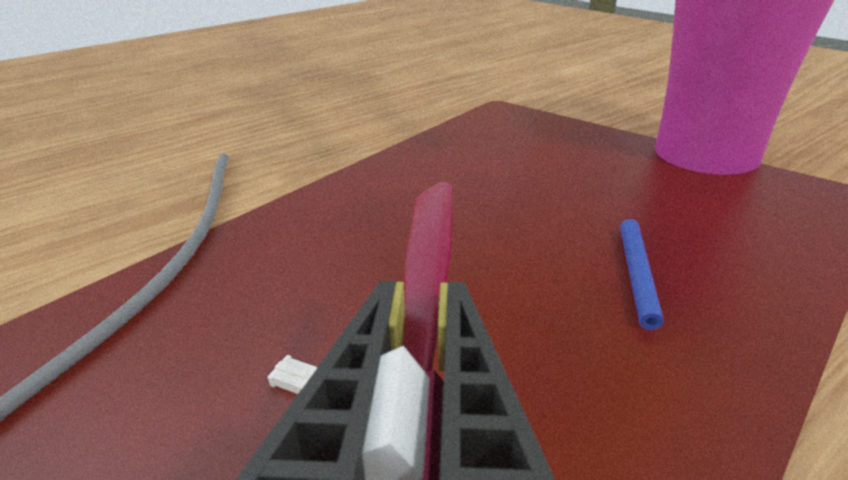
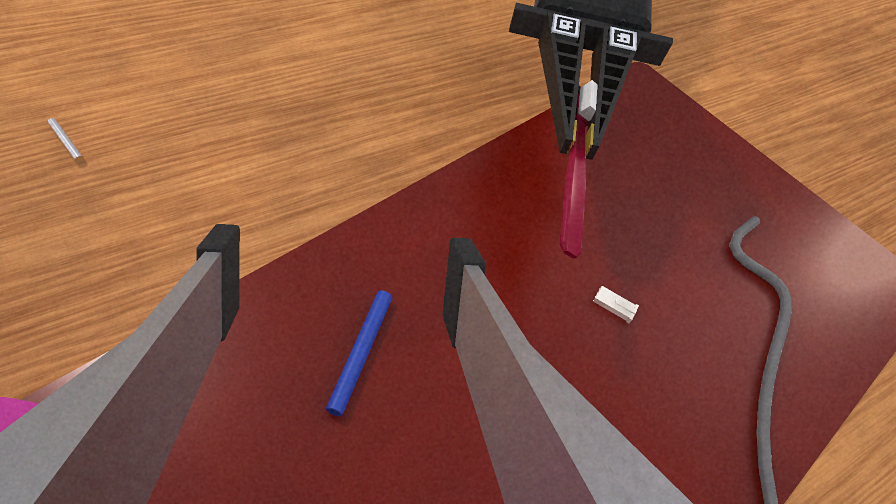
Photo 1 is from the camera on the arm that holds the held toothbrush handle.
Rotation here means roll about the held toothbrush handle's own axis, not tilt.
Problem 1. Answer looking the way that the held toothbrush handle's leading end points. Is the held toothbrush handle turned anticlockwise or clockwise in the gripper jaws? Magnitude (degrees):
31° anticlockwise
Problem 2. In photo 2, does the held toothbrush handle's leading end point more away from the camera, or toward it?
Toward
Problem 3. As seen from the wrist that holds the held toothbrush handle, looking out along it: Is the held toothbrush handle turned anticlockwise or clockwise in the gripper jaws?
Anticlockwise
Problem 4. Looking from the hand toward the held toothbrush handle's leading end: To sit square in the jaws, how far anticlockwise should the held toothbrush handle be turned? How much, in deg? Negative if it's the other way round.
-31
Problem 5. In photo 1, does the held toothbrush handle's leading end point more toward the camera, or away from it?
Away
